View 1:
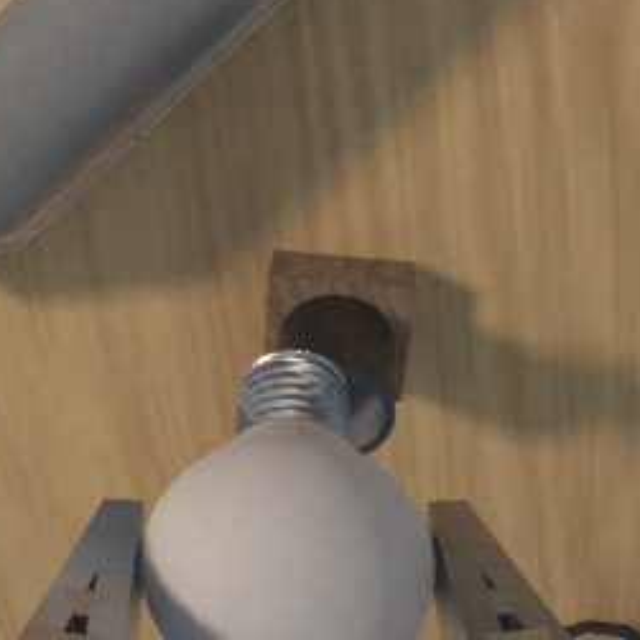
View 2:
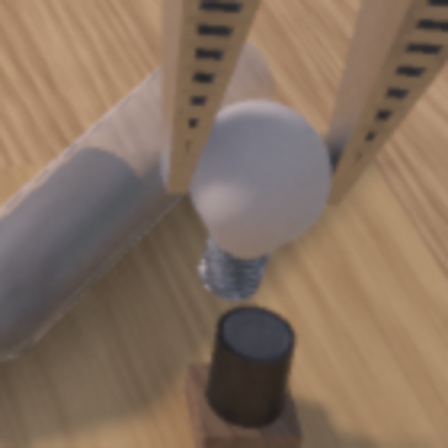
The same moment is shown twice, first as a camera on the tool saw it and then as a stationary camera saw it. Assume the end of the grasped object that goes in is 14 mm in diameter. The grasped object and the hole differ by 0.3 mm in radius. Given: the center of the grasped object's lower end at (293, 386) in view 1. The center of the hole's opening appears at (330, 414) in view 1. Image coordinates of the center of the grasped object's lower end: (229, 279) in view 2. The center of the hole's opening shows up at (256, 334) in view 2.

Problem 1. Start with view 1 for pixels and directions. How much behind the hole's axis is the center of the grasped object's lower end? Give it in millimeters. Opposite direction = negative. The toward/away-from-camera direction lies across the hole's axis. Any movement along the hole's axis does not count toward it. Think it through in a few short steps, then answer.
View 1: leading end at (293, 386), hole at (330, 414)
View 2: leading end at (229, 279), hole at (256, 334)
Let g be the gap along the axis, d the offset away from view 1's camera, and s the offset to the right in view 1
s ≈ -5.3 mm
In view 1 it looks -3.4 mm out along the axis: 0.61 g + 0.79 d + 0.02 s = -3.4
In view 2 it looks 10.2 mm out along the axis: 0.74 g - 0.64 d + 0.2 s = 10.2
Solving: g = 7.0 mm, d = -9.5 mm
=> -9.5

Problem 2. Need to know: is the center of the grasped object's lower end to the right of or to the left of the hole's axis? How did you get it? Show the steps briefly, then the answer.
Leading end at (293, 386), hole at (330, 414)
Gap along the axis ≈ 6.9 mm
Pushed straight in, it lands at (297, 357)
Its miss has a component of 39.4 px to the left
Scale that way ≈ 7.41 px/mm
Offset = 39.4 / 7.41 = 5.3 mm
=> Left

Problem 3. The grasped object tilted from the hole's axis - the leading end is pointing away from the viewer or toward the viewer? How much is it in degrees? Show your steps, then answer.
If it were straight, the grasped object would be seen about 36° from end-on
It's seen about 41° from end-on
Its tail end leans 41 - 36 = 5° away from the viewer, so its leading end points toward the viewer
=> 5° toward
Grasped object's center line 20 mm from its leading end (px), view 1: (289, 493)
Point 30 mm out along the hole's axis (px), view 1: (319, 561)
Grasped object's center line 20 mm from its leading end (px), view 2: (247, 213)
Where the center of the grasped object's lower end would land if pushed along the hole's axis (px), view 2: (225, 303)

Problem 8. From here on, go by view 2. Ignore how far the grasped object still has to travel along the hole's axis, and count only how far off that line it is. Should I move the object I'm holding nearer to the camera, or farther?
I should move it nearer.

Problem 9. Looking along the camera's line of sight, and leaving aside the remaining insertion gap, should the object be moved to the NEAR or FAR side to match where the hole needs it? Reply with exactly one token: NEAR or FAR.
NEAR
